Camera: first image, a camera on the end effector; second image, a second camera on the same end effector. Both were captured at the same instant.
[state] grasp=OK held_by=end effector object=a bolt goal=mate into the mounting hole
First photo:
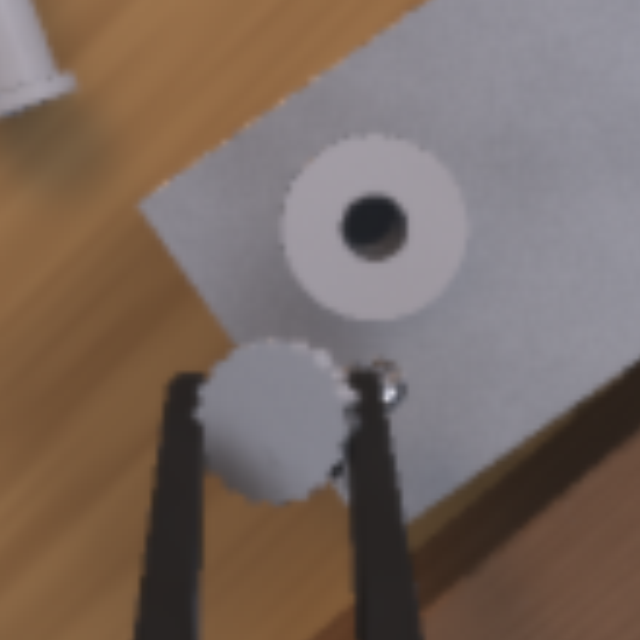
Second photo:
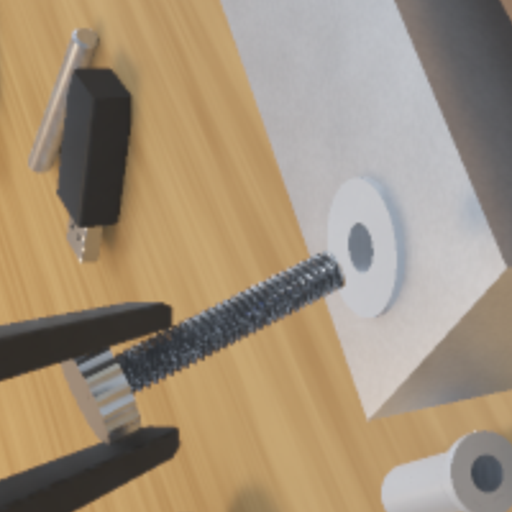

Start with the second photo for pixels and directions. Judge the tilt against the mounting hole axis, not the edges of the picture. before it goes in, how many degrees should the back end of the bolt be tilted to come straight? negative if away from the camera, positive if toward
+6.7°
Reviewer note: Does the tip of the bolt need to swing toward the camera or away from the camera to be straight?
The tip needs to swing 6.7° away from the camera.
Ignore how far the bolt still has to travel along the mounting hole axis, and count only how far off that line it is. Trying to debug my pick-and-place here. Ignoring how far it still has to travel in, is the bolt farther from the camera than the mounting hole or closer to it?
Closer
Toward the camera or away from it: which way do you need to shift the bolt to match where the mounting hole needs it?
Away
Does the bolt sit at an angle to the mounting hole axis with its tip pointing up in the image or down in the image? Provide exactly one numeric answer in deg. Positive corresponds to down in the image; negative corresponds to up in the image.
-18.4
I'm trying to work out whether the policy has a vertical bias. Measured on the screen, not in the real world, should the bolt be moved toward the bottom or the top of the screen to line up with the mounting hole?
Top
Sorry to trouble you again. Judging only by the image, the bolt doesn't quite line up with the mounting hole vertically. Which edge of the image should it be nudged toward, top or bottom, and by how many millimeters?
Top, 2.1 mm
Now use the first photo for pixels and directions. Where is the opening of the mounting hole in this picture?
[374, 227]
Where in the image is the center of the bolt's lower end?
[380, 385]
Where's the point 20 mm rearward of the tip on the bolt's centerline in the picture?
[311, 409]
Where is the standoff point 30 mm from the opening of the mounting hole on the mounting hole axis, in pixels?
[397, 256]
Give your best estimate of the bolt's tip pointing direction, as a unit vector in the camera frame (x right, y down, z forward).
[0.32, 0.08, 0.94]
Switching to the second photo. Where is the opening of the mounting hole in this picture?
[360, 247]
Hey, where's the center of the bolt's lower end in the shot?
[335, 268]
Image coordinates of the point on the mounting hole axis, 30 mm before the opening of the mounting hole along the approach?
[126, 277]
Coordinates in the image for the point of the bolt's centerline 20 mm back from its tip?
[173, 350]
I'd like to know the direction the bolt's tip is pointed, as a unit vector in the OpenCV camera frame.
[0.77, -0.38, 0.51]
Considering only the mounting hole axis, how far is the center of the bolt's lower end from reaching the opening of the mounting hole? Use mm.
10.7 mm
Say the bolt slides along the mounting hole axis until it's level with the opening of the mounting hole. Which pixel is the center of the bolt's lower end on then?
[415, 257]
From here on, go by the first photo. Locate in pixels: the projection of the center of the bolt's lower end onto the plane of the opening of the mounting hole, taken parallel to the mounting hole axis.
[373, 367]
